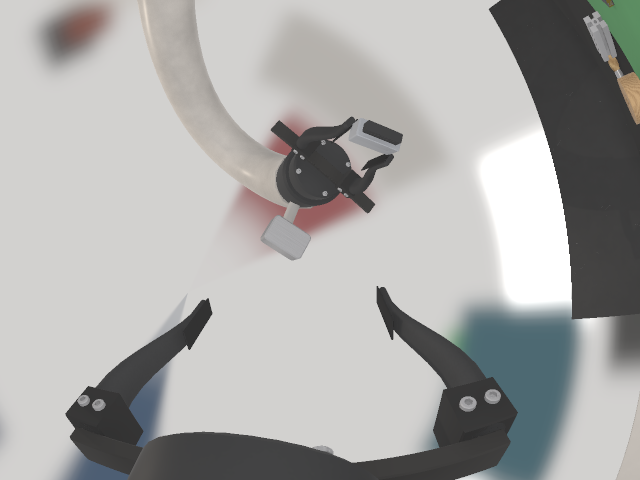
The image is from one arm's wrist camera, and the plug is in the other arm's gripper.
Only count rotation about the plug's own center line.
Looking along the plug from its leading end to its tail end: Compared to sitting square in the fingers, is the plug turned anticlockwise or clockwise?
anticlockwise
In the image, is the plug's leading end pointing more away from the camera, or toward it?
toward
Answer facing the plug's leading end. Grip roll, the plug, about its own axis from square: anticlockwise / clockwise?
anticlockwise
